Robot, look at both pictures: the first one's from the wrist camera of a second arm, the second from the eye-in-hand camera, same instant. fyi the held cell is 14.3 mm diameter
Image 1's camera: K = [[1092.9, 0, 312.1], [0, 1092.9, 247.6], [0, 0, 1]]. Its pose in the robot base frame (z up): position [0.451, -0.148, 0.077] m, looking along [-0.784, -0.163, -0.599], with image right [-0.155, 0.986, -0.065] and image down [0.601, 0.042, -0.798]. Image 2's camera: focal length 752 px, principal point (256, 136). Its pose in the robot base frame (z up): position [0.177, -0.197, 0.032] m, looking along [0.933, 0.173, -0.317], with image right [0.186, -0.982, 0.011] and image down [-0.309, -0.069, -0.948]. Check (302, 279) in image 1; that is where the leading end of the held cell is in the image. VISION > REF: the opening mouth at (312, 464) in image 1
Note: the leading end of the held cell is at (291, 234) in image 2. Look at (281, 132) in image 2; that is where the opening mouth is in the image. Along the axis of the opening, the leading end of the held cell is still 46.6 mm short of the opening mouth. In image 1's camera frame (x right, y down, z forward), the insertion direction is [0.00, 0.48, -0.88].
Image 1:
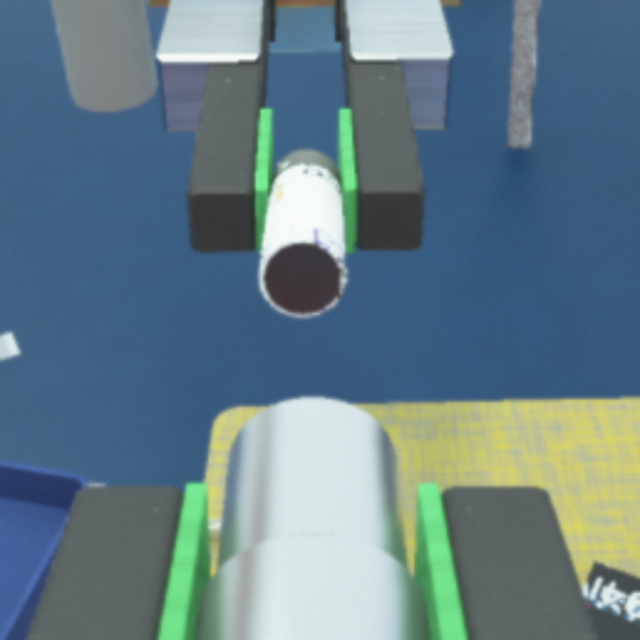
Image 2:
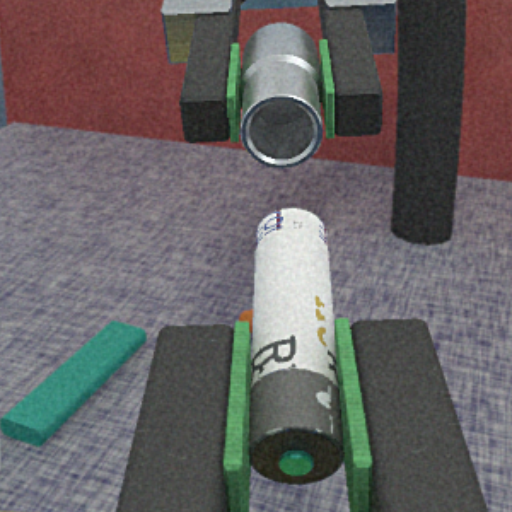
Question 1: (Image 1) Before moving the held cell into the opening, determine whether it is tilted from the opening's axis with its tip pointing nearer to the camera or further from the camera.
nearer

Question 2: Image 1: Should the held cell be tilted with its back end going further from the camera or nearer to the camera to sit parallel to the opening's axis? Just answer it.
nearer
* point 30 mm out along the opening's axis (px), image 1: (312, 334)
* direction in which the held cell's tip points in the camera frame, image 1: [-0.01, 0.37, -0.93]
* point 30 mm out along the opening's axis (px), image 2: (282, 192)
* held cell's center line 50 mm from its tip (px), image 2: (295, 458)
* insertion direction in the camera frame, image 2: [0.02, -0.44, 0.90]
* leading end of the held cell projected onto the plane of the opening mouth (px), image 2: (288, 133)
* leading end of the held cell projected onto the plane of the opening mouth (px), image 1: (299, 465)

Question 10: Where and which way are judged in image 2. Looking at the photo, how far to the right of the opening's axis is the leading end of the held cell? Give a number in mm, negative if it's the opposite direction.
1.7

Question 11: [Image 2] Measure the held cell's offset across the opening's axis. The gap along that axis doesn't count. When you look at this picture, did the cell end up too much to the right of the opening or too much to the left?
right
